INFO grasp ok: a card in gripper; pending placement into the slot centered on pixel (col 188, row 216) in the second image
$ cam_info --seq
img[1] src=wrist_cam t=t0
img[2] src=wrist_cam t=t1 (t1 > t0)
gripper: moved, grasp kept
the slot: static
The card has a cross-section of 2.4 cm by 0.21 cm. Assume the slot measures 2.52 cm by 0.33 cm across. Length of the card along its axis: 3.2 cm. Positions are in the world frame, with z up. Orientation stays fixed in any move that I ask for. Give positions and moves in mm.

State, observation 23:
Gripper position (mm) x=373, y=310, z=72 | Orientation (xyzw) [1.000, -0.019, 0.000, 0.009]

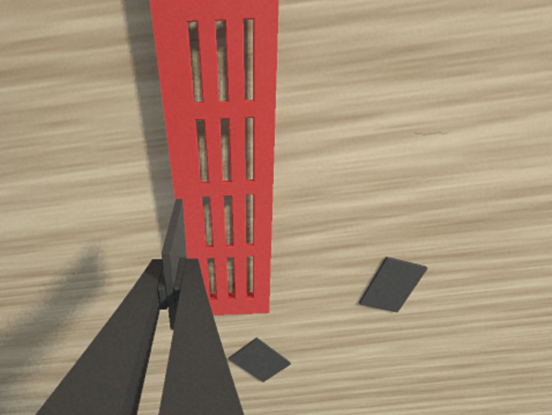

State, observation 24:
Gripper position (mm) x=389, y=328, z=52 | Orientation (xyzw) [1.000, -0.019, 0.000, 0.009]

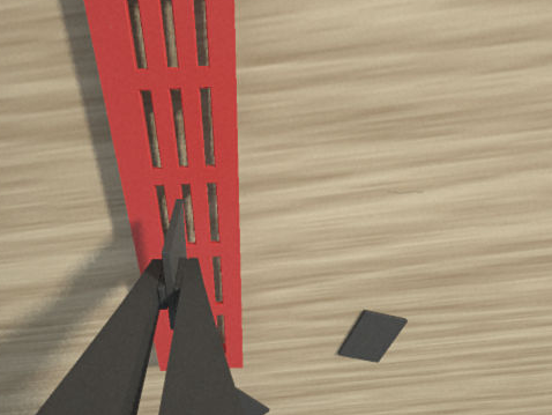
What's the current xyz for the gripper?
x=389, y=328, z=52

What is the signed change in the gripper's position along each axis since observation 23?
x=16, y=18, z=-20

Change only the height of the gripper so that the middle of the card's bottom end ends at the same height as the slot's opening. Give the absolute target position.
x=389, y=328, z=31
